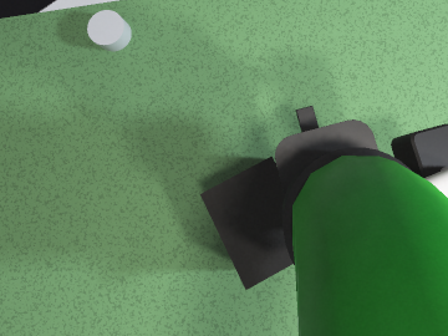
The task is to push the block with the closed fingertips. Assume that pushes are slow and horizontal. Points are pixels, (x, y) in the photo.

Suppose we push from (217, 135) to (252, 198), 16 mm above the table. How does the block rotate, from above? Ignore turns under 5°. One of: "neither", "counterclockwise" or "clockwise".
neither
